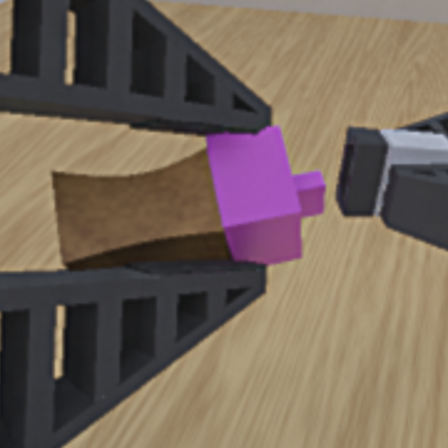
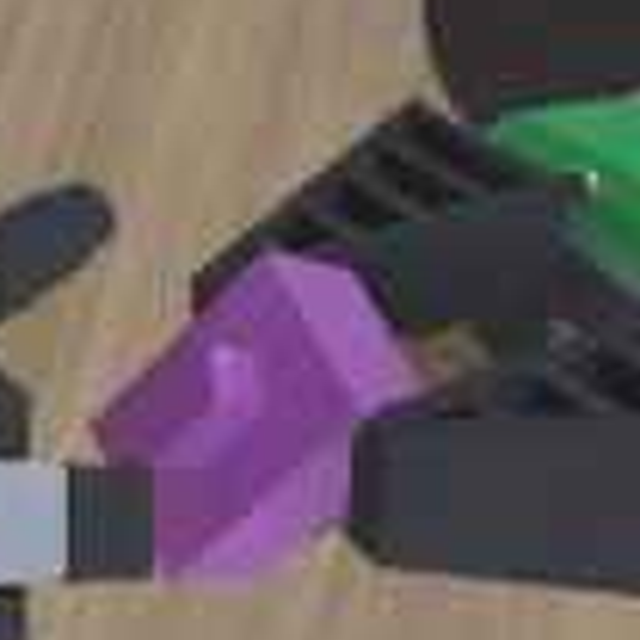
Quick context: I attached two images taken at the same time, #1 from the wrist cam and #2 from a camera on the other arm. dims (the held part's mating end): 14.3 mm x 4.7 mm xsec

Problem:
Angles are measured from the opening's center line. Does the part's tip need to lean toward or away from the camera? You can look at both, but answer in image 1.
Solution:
It needs to lean away from the camera.
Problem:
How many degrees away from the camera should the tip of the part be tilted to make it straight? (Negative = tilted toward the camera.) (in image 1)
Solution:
7°
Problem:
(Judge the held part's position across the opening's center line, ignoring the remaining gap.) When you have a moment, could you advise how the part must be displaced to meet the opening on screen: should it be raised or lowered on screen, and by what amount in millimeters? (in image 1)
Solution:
Raised, 4 mm
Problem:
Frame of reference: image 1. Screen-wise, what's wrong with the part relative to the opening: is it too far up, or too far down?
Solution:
It's too far down on the screen.
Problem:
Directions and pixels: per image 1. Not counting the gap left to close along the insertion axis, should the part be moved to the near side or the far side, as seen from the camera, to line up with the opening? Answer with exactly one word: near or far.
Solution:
far
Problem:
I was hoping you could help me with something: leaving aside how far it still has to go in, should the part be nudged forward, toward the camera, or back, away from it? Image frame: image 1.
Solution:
back
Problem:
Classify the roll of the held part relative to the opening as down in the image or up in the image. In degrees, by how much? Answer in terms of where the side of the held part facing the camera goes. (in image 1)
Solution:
35 degrees down
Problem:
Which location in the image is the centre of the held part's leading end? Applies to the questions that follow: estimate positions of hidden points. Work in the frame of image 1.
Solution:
(322, 190)
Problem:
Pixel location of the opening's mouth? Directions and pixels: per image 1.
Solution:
(344, 171)
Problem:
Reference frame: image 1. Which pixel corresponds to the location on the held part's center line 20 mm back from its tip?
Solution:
(215, 211)
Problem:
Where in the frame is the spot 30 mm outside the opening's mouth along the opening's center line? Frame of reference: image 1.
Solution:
(192, 163)
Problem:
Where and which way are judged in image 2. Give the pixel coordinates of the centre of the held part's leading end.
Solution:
(169, 415)
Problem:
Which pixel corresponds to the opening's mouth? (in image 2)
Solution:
(95, 523)
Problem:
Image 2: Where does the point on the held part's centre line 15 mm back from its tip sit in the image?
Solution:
(279, 425)
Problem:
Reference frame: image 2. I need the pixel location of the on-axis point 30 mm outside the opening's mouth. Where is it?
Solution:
(377, 524)
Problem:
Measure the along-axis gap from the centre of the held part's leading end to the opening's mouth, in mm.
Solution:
7
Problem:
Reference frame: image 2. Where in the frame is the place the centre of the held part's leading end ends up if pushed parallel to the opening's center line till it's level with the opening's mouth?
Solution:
(96, 410)
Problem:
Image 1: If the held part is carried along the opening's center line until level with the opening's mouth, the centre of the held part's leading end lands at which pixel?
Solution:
(355, 191)
